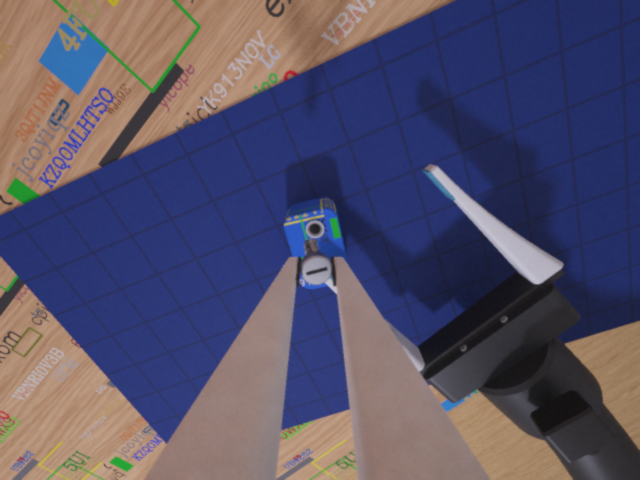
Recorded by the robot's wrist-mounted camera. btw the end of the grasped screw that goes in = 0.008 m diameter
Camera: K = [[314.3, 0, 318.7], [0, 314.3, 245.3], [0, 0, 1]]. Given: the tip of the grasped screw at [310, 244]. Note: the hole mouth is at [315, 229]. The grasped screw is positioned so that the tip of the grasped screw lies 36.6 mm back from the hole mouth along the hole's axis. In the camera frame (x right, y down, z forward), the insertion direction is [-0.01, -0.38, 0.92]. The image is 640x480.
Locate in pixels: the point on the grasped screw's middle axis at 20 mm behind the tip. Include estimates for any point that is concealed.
[313, 256]
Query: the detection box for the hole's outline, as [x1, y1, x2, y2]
[309, 223, 320, 234]
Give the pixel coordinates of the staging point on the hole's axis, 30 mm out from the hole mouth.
[314, 245]
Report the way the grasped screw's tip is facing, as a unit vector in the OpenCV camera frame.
[-0.10, -0.32, 0.94]
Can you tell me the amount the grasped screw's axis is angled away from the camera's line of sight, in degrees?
19
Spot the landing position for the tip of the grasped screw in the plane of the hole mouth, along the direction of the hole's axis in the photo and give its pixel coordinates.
[311, 224]
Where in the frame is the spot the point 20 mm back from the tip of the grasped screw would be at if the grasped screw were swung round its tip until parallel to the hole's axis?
[309, 258]
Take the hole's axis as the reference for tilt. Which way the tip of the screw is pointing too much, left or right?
It points too much to the left.
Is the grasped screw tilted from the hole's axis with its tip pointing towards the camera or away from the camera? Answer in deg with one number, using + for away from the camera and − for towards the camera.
4
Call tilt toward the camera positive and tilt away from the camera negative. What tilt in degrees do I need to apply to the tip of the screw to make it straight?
+4°
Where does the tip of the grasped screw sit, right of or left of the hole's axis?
left
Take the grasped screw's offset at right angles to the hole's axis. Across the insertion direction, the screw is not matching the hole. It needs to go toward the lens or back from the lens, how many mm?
Back from the lens, 3.4 mm.
